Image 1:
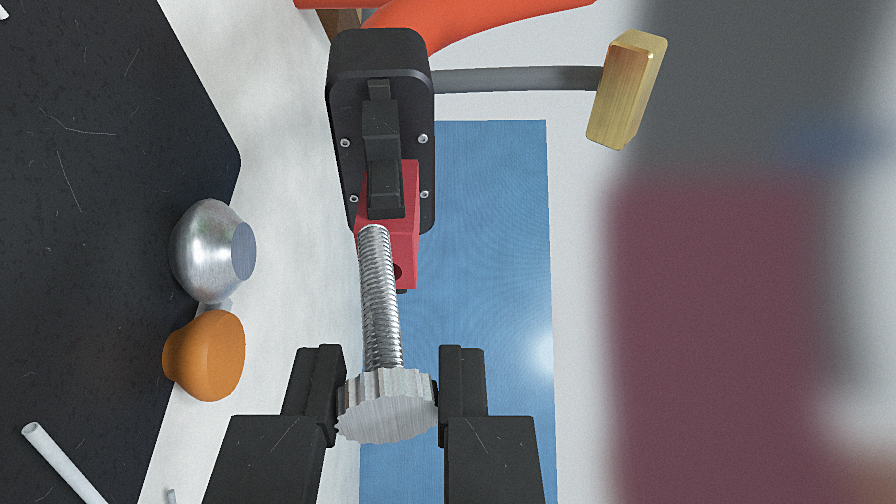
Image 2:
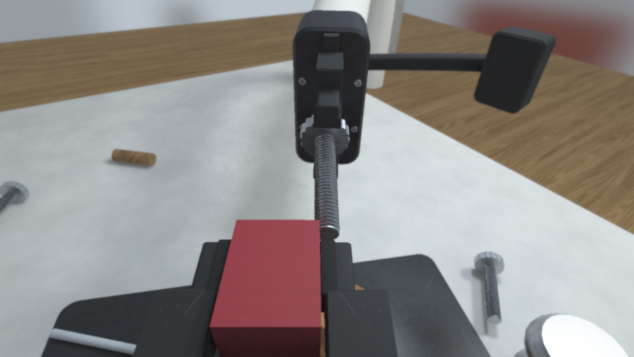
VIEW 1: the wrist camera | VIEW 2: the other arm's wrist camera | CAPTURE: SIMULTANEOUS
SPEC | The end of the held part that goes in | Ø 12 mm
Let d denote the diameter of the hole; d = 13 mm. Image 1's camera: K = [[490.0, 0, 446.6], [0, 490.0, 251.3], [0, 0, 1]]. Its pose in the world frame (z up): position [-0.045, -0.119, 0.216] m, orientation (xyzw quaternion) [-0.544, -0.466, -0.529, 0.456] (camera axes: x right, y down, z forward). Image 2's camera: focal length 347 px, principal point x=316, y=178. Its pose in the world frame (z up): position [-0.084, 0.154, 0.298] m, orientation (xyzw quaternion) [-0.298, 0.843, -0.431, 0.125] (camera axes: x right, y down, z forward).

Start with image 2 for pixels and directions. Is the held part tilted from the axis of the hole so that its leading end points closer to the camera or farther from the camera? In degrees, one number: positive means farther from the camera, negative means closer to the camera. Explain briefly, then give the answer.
Leading end at x=327, y=234
50 mm back along its center line: x=325, y=158
If it were straight, that would be at x=324, y=169
The difference has a component of 11.6 px closer to the camera
At about 1.46 px/mm, that's 11.6 / 1.46 = 7.9 mm
Its back end leans asin(7.9 / 50) = 9° that way, so its leading end points farther from the camera
Answer: 9
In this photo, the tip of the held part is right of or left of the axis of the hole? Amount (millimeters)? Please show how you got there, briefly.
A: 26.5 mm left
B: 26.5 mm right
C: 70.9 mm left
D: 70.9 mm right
Leading end at x=327, y=234, hole at x=267, y=238
Gap along the axis ≈ 4.6 mm
Pushed straight in, it lands at x=327, y=242
Its miss has a component of 60.2 px right
Scale that way ≈ 2.27 px/mm
Offset = 60.2 / 2.27 = 26.5 mm
Answer: B
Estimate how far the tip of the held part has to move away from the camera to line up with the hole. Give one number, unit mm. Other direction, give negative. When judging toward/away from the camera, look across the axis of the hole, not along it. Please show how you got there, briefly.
Image 2: leading end at x=327, y=234, hole at x=267, y=238
Image 1: leading end at x=373, y=234, hole at x=386, y=272
Let g be the gap along the axis, d the offset away from image 2's camera, and s the offset to the right in image 2
s ≈ 26.5 mm
In image 2 it looks 4.8 mm out along the axis: 0.74 g - 0.66 d + 0.08 s = 4.8
In image 1 it looks -6.3 mm across the axis (right is positive): -0.98 d - 0.2 s = -6.3
Solving: g = 4.5 mm, d = 1.0 mm
Answer: -1.0
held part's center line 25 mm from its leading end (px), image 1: x=377, y=286
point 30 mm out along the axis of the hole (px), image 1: x=379, y=332
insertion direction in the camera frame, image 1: [0.00, -0.73, 0.69]
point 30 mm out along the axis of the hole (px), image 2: x=273, y=193
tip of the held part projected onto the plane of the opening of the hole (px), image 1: x=374, y=226
